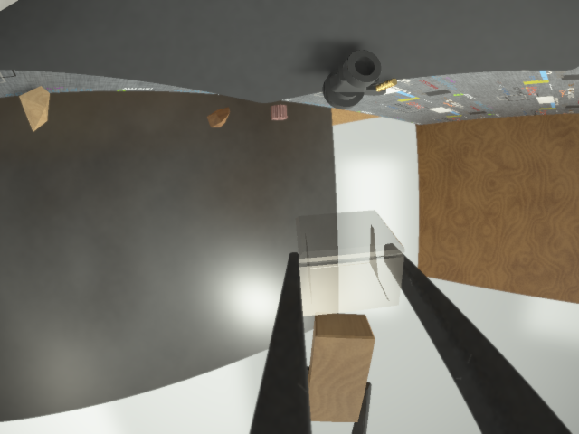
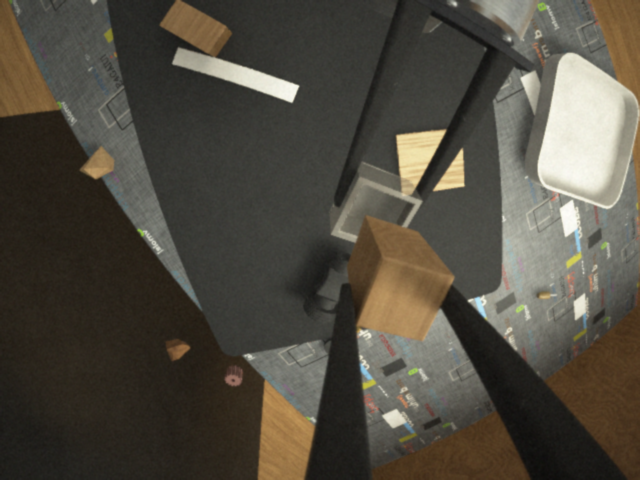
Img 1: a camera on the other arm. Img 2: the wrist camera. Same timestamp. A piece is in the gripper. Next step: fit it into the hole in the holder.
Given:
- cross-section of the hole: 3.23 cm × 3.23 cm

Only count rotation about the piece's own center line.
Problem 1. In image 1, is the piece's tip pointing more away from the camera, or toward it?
toward

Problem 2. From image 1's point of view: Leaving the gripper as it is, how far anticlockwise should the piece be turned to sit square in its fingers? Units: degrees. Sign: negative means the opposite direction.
-22.6

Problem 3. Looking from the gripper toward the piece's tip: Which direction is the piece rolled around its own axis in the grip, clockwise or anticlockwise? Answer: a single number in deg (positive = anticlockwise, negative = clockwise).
-22.6

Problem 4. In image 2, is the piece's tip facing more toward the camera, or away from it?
away

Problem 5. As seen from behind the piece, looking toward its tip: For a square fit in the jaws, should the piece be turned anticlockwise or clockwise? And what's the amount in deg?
anticlockwise, 22.6°
